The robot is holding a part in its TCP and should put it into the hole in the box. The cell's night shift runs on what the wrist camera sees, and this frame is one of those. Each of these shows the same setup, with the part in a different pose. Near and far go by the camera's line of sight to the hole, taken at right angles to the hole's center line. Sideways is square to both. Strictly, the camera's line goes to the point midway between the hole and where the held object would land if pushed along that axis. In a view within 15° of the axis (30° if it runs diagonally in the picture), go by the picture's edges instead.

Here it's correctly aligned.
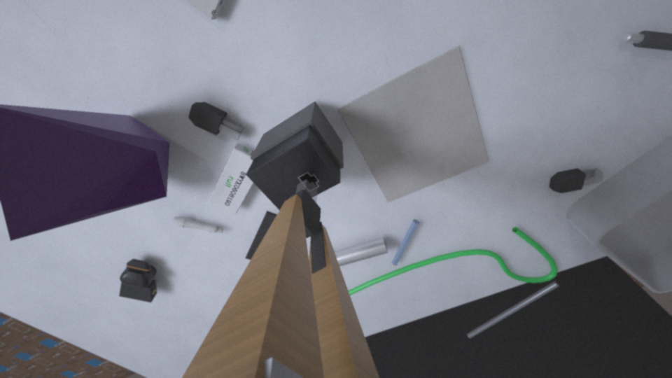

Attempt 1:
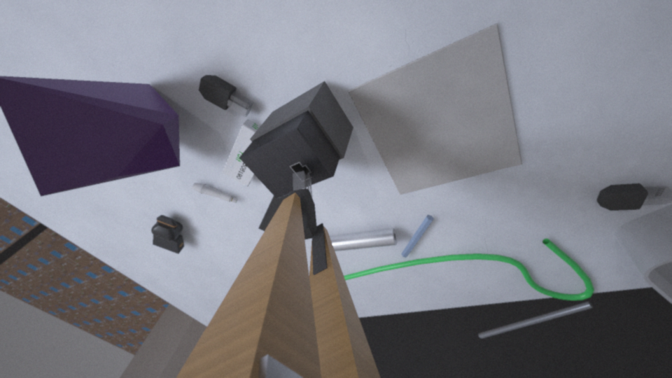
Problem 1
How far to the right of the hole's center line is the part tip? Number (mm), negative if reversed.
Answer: 1.7
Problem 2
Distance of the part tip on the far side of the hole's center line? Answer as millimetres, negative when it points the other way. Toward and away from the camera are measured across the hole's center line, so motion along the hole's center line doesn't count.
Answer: 0.1
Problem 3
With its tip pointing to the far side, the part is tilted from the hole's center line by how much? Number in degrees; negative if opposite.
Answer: -2
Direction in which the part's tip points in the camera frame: [-0.13, -0.77, 0.62]

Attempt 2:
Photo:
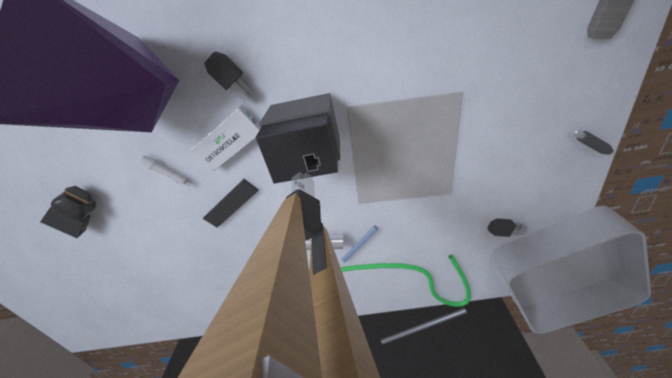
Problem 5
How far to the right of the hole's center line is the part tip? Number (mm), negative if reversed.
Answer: -3.0
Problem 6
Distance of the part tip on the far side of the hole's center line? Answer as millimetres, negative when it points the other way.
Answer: -3.0
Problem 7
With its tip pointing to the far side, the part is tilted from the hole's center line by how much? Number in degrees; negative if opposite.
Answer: -15
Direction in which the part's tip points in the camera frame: [-0.09, -0.76, 0.64]

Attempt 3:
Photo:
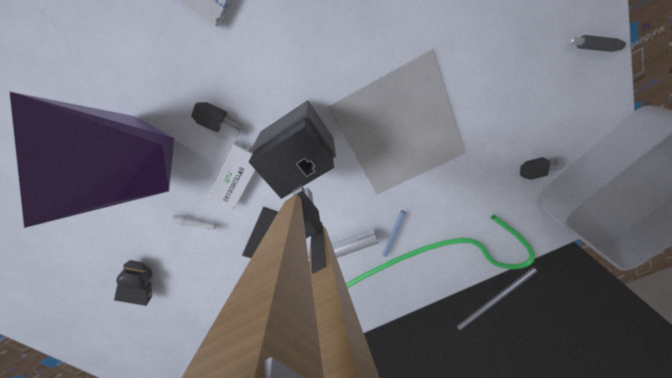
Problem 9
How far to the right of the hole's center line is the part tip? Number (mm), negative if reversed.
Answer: -0.6
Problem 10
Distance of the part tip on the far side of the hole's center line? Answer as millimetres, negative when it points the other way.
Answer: 3.8
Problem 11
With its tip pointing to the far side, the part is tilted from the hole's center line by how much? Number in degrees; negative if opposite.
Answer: 5
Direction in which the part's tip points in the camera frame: [-0.15, -0.42, 0.89]

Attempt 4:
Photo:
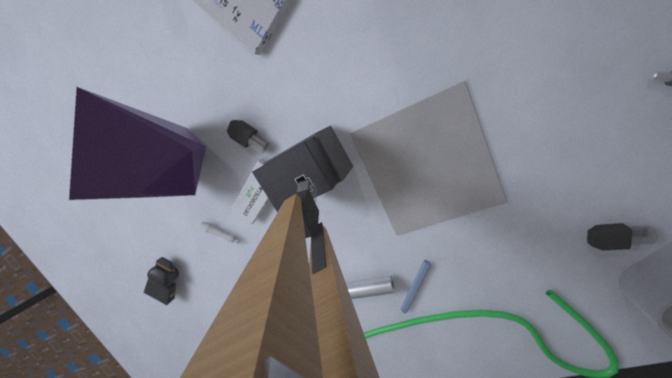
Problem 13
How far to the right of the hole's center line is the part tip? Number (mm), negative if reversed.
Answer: 9.2
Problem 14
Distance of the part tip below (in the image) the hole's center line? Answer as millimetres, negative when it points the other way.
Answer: -4.4
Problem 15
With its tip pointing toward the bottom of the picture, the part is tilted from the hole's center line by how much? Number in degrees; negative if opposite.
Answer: -14
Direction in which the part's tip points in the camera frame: [-0.01, -0.55, 0.83]
